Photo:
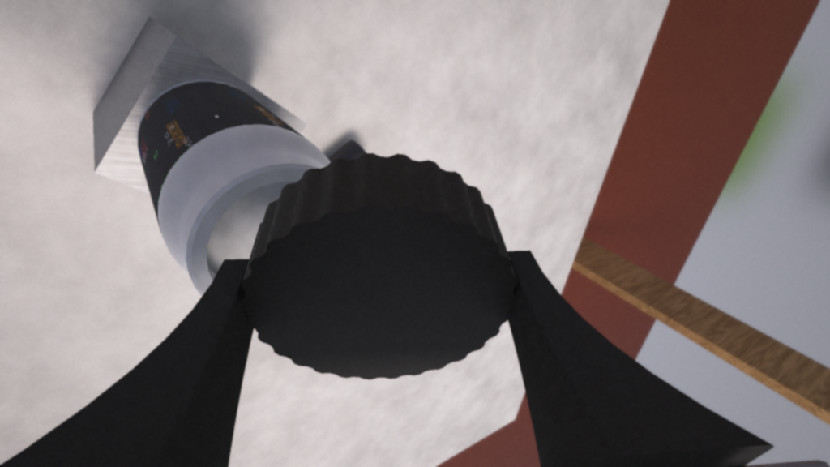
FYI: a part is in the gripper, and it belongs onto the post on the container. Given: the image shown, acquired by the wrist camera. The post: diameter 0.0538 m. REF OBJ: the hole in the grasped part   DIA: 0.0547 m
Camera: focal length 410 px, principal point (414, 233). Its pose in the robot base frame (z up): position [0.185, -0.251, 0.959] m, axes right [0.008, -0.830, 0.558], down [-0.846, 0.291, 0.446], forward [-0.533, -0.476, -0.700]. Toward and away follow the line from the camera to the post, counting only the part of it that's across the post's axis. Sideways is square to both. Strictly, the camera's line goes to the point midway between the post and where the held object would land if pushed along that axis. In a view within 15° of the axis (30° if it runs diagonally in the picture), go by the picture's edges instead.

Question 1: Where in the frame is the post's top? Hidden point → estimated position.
(285, 248)
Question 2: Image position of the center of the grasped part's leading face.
(381, 256)
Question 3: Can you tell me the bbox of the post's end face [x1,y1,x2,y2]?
[191, 168, 360, 317]
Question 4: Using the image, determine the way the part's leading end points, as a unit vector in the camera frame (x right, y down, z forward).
[-0.08, -0.67, 0.74]
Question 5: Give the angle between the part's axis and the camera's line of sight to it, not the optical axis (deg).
45
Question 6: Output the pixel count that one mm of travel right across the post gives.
3.4
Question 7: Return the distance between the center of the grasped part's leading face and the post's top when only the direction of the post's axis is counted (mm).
34.8
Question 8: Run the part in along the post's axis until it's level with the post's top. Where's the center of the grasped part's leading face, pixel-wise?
(325, 201)
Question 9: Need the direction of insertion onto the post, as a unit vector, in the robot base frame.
[0.00, 0.00, -1.00]
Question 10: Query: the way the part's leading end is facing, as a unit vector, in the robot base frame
[0.17, -0.48, -0.86]
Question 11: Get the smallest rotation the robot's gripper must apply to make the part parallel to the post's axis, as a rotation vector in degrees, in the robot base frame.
[29, 10, 0]
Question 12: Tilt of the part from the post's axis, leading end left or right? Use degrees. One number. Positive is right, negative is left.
+31
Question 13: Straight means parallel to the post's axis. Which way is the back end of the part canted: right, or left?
It's canted left.
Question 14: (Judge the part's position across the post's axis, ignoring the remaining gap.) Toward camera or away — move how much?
4.5 mm away from the camera.
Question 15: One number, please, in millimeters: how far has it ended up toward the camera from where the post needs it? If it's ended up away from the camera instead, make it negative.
+4.5 mm
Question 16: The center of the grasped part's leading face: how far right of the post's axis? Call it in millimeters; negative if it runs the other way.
+18.3
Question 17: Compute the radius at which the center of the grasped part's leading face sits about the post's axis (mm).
18.8
